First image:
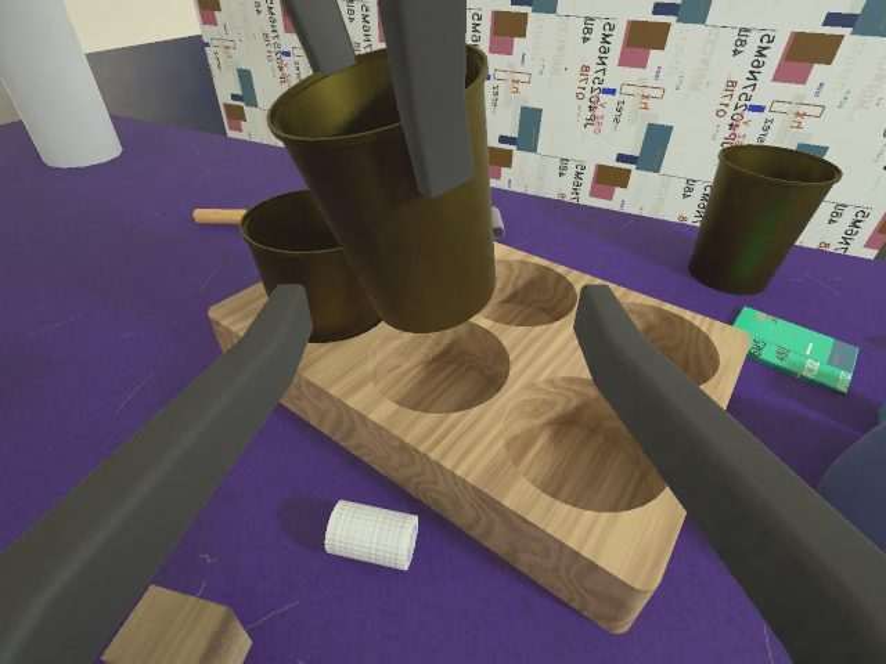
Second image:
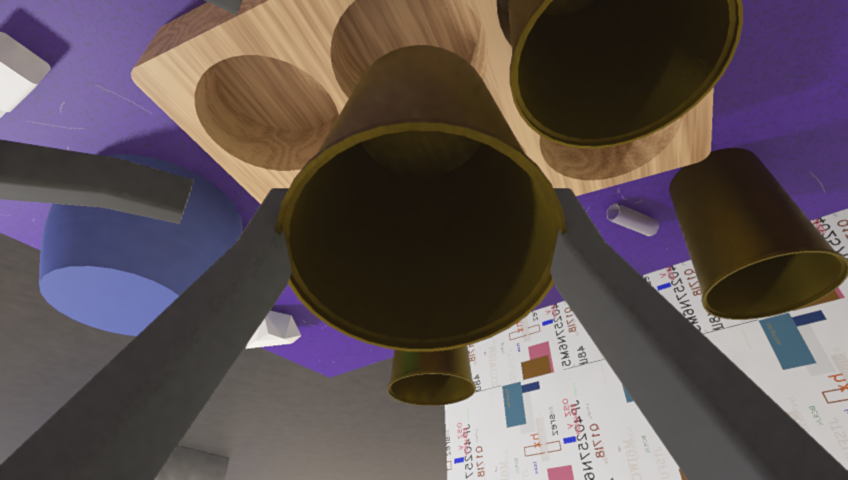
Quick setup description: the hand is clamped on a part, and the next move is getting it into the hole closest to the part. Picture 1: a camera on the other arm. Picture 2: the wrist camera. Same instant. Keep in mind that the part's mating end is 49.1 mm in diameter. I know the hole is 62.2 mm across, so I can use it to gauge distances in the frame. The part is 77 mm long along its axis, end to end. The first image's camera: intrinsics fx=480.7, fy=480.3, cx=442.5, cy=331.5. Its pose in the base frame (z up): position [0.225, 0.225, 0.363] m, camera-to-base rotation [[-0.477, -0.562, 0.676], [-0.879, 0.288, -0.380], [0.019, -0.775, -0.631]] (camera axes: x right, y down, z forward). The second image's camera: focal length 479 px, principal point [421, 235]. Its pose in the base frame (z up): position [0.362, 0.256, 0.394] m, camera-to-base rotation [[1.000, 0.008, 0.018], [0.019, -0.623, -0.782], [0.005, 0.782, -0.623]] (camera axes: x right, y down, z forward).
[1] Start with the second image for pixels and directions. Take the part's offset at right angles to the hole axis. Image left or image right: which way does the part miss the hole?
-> Image right
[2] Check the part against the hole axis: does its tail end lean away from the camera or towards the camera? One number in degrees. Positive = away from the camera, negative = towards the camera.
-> -14.7
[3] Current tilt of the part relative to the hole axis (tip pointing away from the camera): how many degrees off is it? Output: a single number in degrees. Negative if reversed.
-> +14.7
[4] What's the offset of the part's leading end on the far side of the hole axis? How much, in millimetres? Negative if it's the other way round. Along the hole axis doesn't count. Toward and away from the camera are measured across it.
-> 0
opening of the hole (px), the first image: [438, 359]
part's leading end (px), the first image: [434, 287]
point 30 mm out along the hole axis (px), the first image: [439, 303]
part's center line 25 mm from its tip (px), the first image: [419, 235]
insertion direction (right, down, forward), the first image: [-0.02, 0.78, 0.63]
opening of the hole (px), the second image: [409, 62]
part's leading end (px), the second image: [421, 117]
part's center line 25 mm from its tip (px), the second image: [421, 150]
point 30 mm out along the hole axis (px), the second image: [408, 109]
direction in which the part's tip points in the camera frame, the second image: [0.00, -0.60, 0.80]
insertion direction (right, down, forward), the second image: [0.00, -0.78, 0.62]
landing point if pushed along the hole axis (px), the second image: [420, 62]
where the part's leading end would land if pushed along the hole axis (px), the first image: [433, 353]
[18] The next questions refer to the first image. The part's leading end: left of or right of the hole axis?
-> left
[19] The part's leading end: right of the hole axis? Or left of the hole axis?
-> left
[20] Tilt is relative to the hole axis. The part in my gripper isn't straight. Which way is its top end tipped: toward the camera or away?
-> Toward the camera.
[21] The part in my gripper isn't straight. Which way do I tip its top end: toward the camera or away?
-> Away from the camera.
